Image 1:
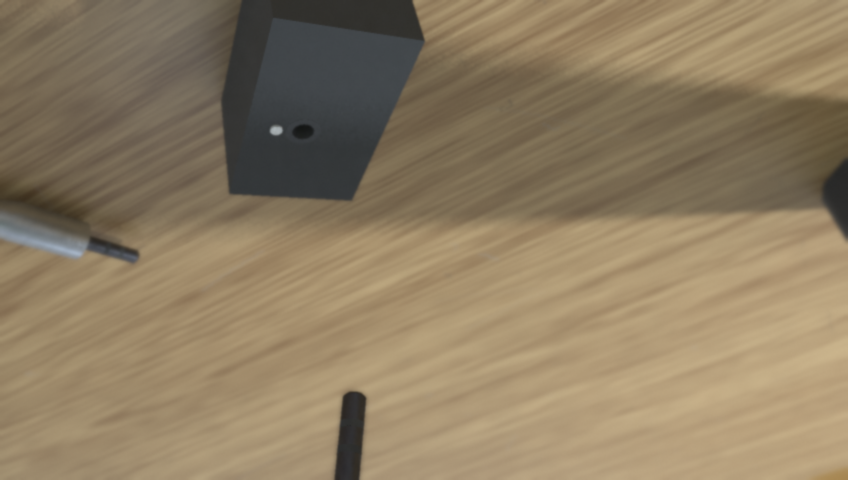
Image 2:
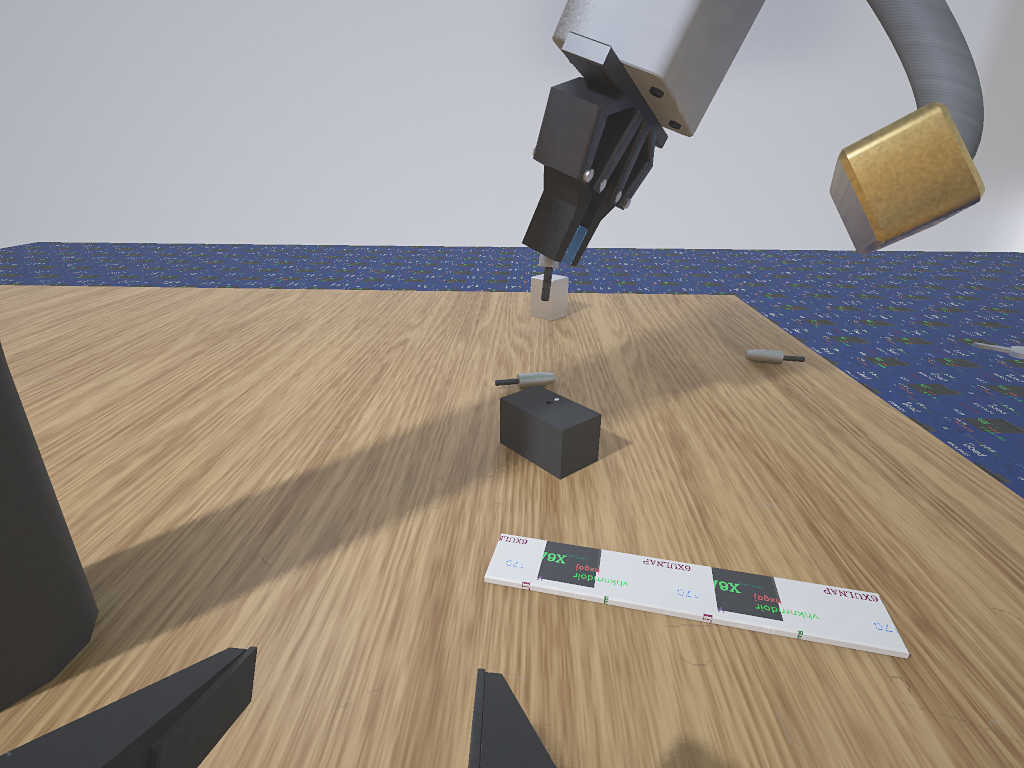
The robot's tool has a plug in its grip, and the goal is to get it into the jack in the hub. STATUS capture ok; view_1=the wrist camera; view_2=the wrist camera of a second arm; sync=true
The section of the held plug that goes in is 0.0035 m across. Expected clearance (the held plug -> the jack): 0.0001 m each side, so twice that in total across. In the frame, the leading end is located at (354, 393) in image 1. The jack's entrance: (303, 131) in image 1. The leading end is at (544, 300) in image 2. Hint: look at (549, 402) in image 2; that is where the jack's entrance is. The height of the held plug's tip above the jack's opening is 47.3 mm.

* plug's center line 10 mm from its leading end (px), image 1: (348, 464)
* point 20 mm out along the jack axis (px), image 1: (318, 225)
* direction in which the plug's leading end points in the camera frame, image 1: [0.04, -0.84, 0.54]
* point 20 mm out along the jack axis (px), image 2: (550, 361)
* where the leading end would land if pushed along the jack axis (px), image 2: (541, 402)
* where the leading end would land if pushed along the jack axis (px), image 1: (312, 143)
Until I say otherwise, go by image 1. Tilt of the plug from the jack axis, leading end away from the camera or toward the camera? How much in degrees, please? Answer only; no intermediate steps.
1° toward
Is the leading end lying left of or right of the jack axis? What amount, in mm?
1.2 mm right
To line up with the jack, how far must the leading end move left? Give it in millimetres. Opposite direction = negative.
1.2
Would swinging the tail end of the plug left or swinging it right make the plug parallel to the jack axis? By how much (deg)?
14° right
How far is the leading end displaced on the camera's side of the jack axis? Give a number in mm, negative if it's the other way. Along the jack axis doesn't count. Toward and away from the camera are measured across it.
-3.3
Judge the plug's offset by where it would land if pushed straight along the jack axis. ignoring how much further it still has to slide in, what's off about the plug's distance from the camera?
it's too far
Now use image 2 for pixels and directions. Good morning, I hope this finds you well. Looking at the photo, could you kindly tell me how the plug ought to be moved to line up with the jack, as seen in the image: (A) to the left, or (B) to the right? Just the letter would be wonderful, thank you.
B
